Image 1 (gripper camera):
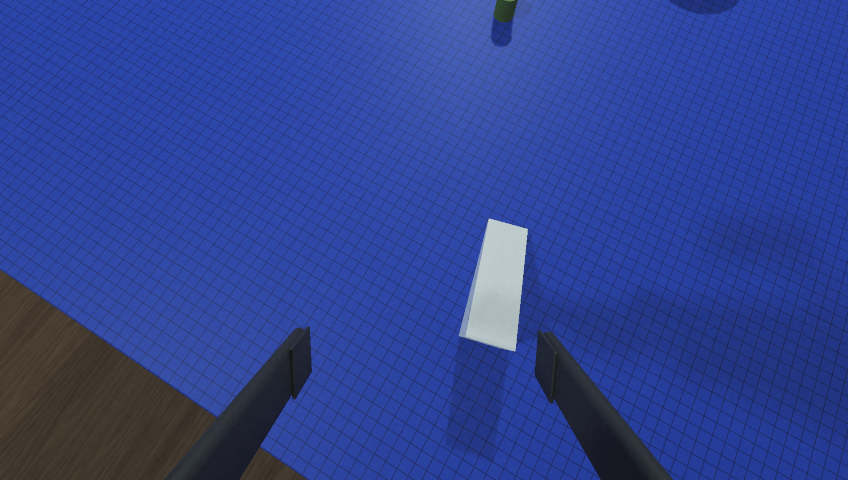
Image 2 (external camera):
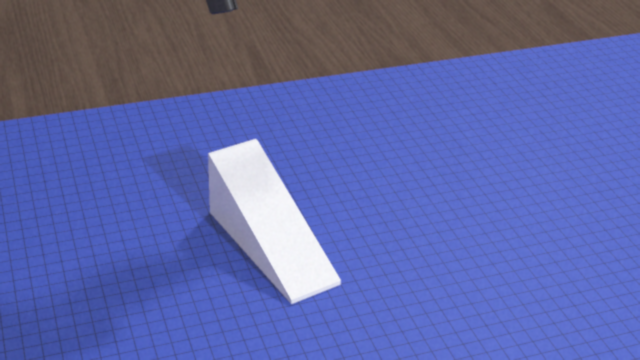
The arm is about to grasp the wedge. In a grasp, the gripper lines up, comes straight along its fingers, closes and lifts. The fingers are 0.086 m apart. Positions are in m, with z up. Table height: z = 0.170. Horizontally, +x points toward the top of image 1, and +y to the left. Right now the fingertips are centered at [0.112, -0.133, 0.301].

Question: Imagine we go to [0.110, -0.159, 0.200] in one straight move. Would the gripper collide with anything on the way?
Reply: No.
